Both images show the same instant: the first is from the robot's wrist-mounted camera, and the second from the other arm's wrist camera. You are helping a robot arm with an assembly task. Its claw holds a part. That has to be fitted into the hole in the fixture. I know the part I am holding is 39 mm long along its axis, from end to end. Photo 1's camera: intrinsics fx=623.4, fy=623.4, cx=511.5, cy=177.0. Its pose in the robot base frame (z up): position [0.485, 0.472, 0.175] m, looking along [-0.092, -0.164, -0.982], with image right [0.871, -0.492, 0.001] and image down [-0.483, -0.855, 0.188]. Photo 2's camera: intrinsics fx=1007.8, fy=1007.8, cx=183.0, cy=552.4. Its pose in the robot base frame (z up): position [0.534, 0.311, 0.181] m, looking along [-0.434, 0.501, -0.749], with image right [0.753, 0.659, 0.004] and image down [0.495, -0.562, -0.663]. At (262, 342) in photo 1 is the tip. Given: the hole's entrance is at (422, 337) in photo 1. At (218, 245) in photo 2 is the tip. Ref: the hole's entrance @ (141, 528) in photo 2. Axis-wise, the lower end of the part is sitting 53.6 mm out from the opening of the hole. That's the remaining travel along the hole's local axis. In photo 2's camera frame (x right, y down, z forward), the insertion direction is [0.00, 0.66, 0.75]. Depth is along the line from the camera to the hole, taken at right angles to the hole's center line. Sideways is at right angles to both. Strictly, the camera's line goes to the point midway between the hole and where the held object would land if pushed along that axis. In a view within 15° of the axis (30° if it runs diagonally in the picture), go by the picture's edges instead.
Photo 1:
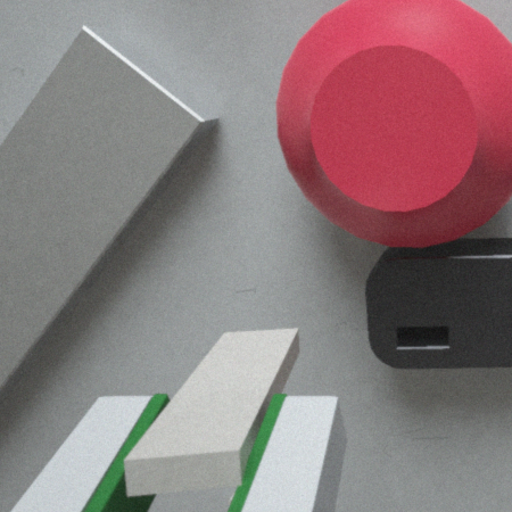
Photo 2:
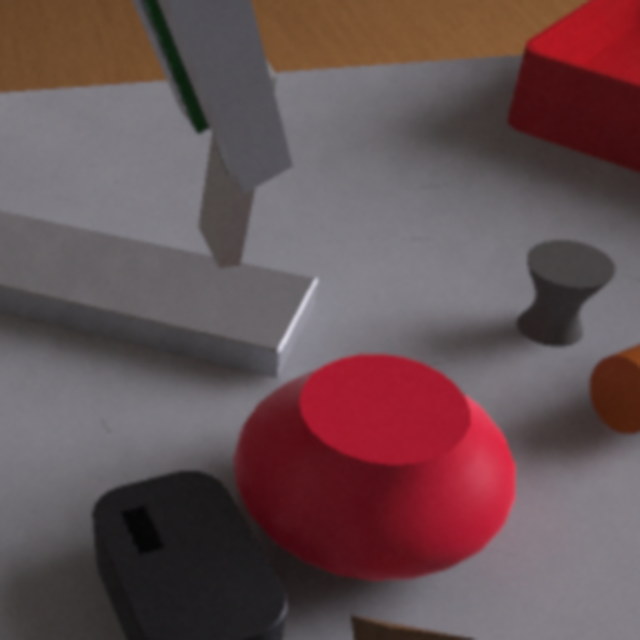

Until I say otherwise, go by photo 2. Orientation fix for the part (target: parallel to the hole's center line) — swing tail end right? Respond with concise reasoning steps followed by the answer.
Tip at (218, 245)
10 mm back along its center line: (226, 203)
If it were straight, that would be at (220, 199)
The difference has a component of 5.4 px right
At about 5.2 px/mm, that's 5.4 / 5.2 = 1.0 mm
Its tail end leans asin(1.0 / 10) = 6° that way, so its tip points left
=> No
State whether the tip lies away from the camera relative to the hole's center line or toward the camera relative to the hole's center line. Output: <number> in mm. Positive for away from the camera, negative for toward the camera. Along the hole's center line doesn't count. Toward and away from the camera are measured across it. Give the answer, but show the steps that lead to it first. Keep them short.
Photo 2: tip at (218, 245), hole at (141, 528)
Photo 1: tip at (262, 342), hole at (422, 337)
Let g be the gap along the axis, d the offset away from photo 2's camera, and s the offset to the right in photo 2
s ≈ 16.3 mm
In photo 2 it looks 55.8 mm out along the axis: 0.68 g + 0.73 d - 0.04 s = 55.8
In photo 1 it looks -27.0 mm across the axis (right is positive): -1.0 d + 0.02 s = -27.0
Solving: g = 53.7 mm, d = 27.3 mm
=> +27.3
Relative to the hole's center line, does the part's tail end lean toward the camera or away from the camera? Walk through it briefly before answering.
Tip at (218, 245)
10 mm back along its center line: (226, 203)
If it were straight, that would be at (220, 199)
The difference has a component of 3.5 px toward the camera
At about 2.7 px/mm, that's 3.5 / 2.7 = 1.3 mm
Its tail end leans asin(1.3 / 10) = 7° that way, so its tip points away from the camera
=> Toward
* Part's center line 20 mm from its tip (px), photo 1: (230, 395)
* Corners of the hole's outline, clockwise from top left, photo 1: (396, 328), (447, 327), (448, 347), (397, 347)
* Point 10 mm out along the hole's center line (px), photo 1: (417, 354)
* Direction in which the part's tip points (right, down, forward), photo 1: [-0.16, -0.13, 0.98]
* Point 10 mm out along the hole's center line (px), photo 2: (140, 496)
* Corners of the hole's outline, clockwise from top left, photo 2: (119, 510), (143, 504), (164, 546), (139, 553)
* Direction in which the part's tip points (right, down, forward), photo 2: [-0.11, 0.56, 0.82]
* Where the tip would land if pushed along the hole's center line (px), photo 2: (212, 444)
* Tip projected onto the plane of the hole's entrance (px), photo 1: (342, 251)
